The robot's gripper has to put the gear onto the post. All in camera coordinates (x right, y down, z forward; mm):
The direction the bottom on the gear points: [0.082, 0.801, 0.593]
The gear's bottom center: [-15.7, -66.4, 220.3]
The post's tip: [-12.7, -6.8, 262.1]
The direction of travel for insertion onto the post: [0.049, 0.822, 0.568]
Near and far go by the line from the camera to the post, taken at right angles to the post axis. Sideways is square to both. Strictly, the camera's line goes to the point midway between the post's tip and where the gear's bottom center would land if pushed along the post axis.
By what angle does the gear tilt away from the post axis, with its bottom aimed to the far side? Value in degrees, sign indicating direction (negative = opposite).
1.7
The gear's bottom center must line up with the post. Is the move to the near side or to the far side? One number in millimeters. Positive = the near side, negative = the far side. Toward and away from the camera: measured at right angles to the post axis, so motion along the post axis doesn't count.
-0.6
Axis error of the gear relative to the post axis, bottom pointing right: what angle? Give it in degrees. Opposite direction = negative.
2.0
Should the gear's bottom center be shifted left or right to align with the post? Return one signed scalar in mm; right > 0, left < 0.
-0.5
